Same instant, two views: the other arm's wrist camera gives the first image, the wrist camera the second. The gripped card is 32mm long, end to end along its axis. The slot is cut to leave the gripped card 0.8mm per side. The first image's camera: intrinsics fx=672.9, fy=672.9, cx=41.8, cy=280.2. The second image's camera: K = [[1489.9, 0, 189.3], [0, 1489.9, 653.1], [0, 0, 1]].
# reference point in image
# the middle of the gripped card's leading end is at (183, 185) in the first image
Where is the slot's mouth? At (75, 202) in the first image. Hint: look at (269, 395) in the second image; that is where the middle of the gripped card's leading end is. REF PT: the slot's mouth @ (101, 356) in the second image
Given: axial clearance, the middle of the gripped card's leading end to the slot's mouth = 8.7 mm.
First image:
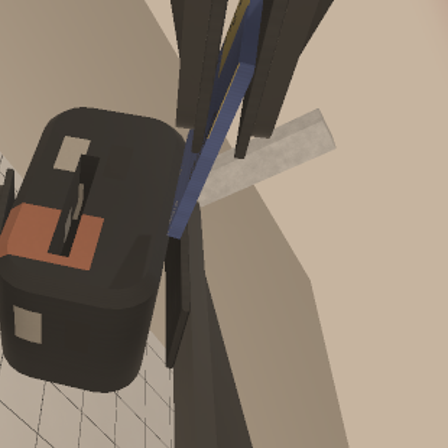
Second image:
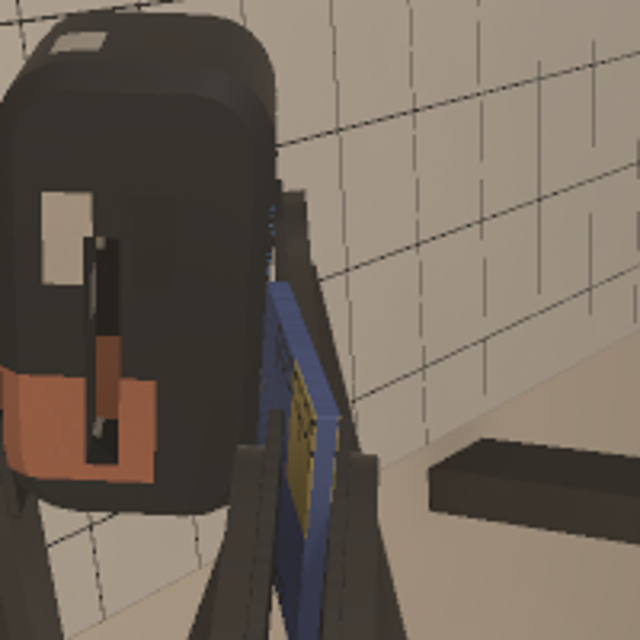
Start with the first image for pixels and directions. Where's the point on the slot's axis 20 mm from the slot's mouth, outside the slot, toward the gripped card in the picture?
(80, 111)

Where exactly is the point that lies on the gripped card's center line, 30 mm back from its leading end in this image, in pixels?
(249, 24)

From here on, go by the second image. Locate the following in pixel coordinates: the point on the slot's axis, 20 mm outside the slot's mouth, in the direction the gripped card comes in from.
(82, 433)

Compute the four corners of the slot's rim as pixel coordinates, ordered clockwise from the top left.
(83, 236), (119, 238), (118, 465), (85, 464)

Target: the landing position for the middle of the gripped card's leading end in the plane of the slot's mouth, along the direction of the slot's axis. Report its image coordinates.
(269, 363)

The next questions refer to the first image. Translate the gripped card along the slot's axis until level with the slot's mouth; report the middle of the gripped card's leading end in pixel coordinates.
(175, 221)

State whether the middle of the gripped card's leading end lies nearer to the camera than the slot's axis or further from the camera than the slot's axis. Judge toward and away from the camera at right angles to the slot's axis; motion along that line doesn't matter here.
nearer

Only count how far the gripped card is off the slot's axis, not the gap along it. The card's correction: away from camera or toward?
Away from the camera.

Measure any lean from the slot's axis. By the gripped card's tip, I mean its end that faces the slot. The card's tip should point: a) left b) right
b

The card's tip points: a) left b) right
a

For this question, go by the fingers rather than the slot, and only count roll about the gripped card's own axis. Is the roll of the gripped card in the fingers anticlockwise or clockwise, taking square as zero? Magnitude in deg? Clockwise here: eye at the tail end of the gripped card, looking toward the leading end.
0°
